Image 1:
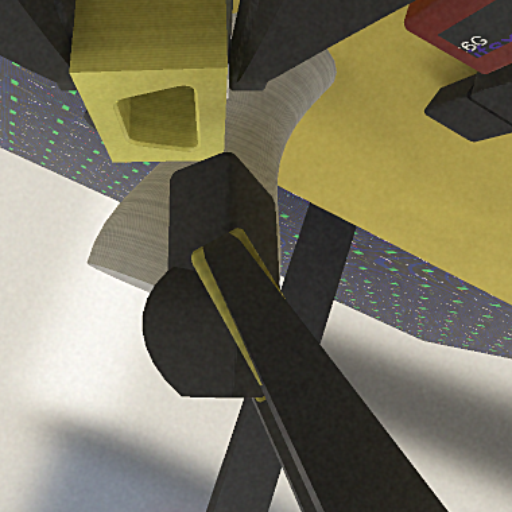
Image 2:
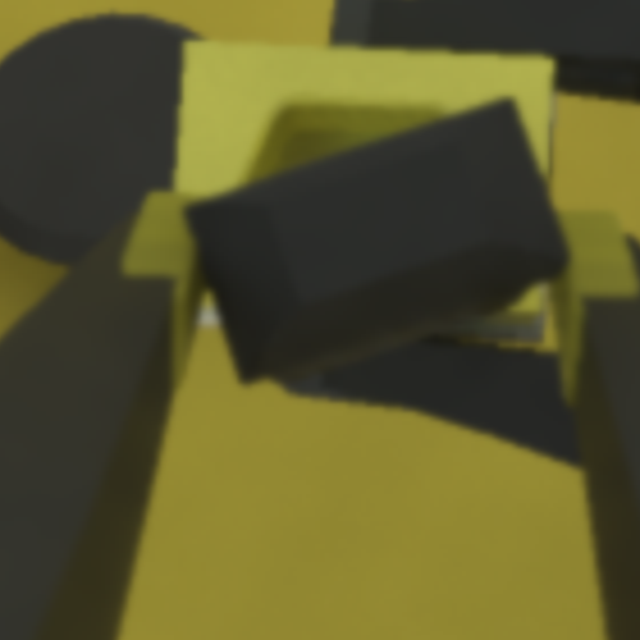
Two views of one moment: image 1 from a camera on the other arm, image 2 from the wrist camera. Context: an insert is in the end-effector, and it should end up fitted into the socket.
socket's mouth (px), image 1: x=159, y=123
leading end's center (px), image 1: x=221, y=183
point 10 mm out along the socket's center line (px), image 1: x=158, y=170
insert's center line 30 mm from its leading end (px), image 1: x=223, y=355
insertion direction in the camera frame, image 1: [0.01, -0.95, 0.32]
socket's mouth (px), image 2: x=361, y=174
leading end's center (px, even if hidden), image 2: x=376, y=277
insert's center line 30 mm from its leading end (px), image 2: x=378, y=233
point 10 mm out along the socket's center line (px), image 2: x=358, y=157
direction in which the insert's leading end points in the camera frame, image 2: [0.00, 0.13, 0.99]
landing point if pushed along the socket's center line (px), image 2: x=379, y=292
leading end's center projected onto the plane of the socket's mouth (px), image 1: x=219, y=116
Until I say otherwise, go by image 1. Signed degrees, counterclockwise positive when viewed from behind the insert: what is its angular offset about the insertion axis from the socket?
+22.3
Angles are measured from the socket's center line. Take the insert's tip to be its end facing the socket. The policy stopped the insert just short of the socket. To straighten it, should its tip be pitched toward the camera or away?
Its tip should be pitched toward the camera.
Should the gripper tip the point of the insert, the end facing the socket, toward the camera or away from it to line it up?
Toward the camera
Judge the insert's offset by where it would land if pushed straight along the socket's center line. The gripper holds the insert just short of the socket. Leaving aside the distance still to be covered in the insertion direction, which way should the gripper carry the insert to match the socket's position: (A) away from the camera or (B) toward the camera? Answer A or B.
A
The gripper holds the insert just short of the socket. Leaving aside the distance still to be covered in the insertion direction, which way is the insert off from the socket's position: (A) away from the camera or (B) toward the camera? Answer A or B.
B
